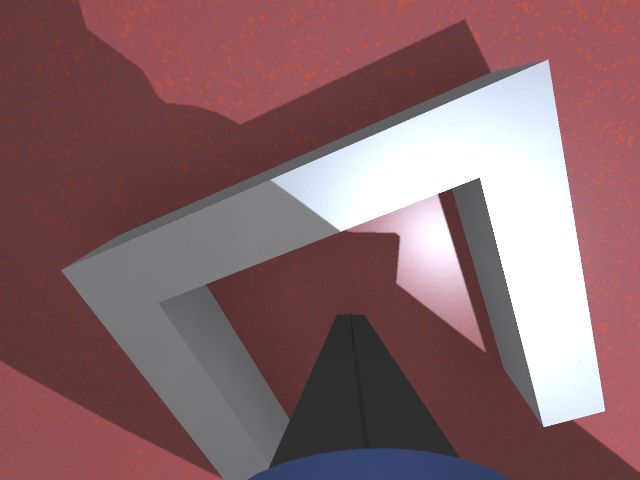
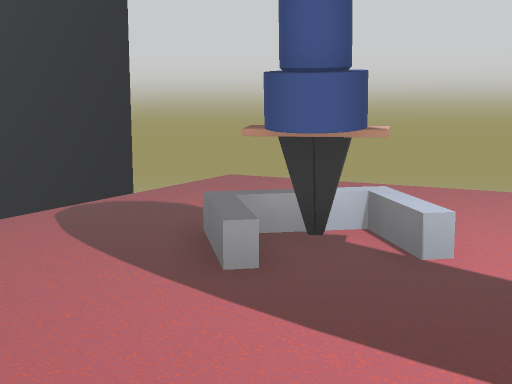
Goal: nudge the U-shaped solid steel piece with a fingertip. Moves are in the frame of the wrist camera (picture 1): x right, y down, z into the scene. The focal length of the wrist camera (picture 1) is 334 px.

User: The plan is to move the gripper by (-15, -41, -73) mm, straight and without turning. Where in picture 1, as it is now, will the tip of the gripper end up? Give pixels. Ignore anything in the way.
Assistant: (314, 222)

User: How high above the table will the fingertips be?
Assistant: 62 mm

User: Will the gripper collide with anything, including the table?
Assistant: No.
